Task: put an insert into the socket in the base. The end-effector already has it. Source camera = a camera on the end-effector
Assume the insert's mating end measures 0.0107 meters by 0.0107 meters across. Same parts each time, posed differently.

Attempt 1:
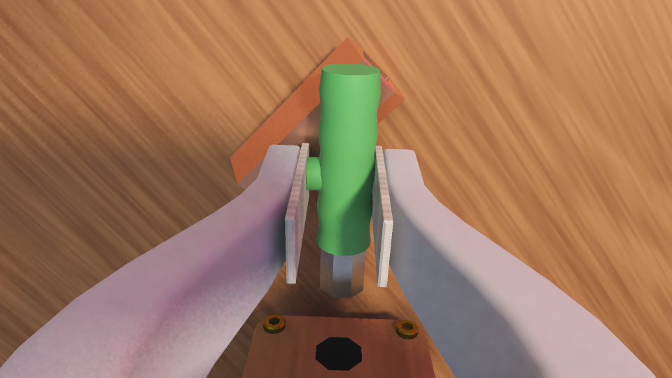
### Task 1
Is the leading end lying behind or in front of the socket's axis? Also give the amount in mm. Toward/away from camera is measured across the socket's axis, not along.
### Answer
behind, 0.4 mm
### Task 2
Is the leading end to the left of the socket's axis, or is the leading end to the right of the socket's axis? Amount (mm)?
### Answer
0.0 mm
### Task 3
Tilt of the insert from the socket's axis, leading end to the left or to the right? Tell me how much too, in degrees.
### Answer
0°

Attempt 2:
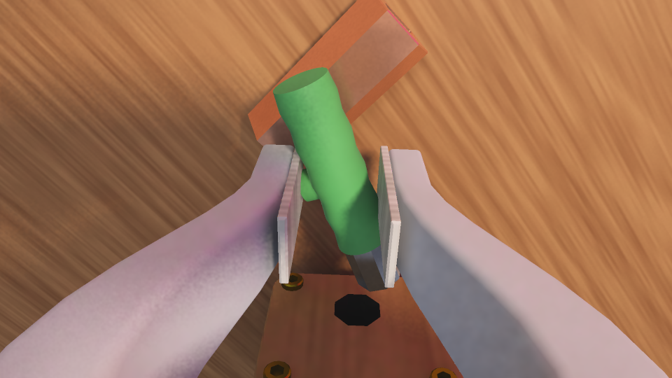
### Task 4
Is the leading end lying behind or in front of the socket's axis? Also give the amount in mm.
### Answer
in front, 2.4 mm
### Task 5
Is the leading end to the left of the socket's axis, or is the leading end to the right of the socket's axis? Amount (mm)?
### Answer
right, 5.3 mm
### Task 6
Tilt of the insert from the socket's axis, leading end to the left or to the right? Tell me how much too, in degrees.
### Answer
right, 22°
